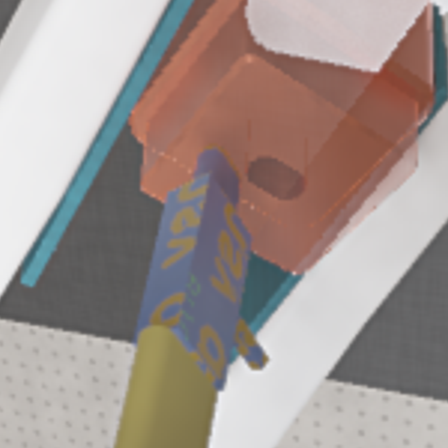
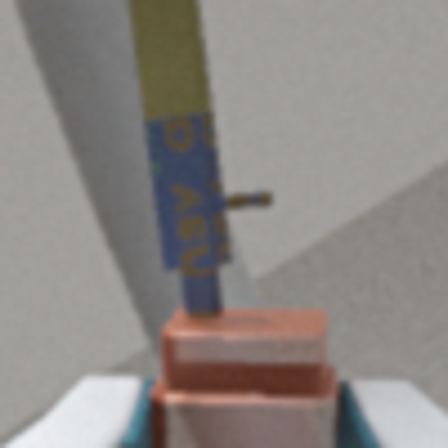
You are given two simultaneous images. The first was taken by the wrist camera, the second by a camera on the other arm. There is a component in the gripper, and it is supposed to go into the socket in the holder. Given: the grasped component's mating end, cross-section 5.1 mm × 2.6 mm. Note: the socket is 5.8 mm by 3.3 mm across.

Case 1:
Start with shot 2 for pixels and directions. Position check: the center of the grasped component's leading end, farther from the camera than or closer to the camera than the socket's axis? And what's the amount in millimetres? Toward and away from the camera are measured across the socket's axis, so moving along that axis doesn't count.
Closer, 0.9 mm
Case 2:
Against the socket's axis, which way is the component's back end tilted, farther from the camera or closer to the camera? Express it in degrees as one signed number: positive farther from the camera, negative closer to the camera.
2.2
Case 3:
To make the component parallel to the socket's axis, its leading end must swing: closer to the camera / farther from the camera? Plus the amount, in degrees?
Farther, 2.2 degrees
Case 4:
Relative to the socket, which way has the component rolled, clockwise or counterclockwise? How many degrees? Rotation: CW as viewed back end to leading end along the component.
Clockwise, 23.3 degrees
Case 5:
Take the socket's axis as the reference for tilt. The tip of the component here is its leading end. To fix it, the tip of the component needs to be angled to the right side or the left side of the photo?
It needs to be angled to the left side.
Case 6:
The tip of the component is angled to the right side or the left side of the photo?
It is angled to the right side.
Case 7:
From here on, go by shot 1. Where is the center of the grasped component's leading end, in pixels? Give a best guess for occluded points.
(220, 166)
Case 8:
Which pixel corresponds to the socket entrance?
(276, 178)
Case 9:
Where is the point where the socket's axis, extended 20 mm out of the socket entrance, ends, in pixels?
(270, 362)
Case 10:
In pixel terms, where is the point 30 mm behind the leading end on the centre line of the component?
(166, 427)
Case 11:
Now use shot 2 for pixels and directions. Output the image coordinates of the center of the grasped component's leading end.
(205, 318)
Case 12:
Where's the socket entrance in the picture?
(247, 320)
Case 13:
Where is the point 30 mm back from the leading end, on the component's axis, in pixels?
(171, 62)
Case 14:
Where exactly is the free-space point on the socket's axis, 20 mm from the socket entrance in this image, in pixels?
(248, 151)
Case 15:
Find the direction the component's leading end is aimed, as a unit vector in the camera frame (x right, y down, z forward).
[0.13, 0.97, 0.21]
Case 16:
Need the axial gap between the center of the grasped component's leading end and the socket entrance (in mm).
0.4 mm
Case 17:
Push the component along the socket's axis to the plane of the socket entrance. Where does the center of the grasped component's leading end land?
(205, 321)
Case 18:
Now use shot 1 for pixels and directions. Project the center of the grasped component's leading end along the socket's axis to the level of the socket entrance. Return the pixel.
(220, 162)
